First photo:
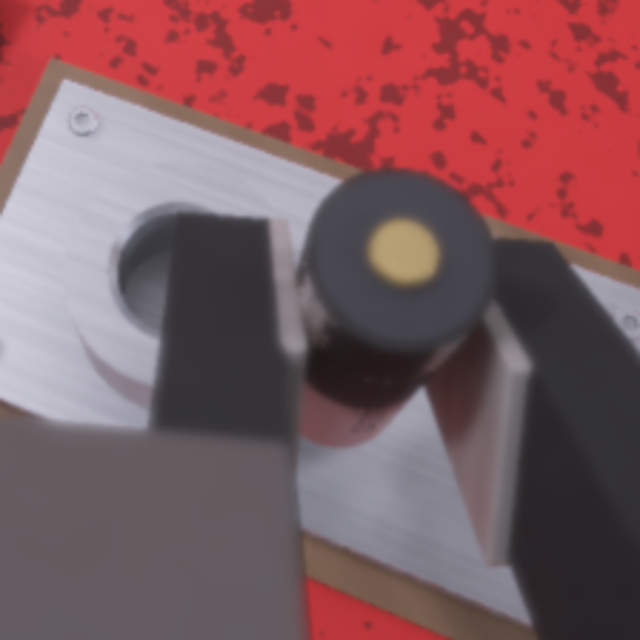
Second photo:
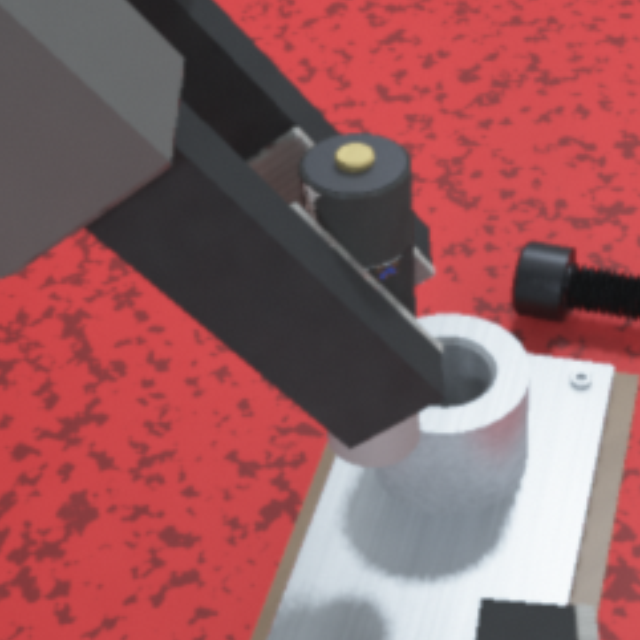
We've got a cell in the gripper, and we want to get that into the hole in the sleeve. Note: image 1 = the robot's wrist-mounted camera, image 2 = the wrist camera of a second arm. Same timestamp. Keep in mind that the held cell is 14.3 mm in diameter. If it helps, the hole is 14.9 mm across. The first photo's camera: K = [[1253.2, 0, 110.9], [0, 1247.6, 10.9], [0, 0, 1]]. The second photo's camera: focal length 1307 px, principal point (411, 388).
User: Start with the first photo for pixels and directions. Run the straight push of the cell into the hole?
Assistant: No. Move the cell 1.7 cm left and 1.4 cm toward the top of the picture. Then slide it straight in.
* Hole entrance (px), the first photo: (178, 270)
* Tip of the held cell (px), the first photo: (334, 380)
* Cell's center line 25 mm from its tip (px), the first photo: (361, 330)
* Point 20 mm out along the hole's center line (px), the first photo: (179, 224)
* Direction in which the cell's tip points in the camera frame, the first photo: [0.06, 0.45, 0.89]
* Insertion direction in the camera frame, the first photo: [0.05, 0.43, 0.90]
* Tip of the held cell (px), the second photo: (373, 434)
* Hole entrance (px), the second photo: (446, 371)
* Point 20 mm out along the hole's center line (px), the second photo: (442, 279)
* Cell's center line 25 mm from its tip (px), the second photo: (365, 311)
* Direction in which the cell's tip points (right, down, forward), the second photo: [0.03, 0.71, 0.70]
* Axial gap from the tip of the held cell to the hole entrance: 0.5 cm
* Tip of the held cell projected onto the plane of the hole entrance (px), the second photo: (376, 458)
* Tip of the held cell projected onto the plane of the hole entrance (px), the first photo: (329, 388)

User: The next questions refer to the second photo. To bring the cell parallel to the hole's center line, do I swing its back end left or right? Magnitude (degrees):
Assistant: 1° left

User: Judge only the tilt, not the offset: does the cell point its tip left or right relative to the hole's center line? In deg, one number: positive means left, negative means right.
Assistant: 1
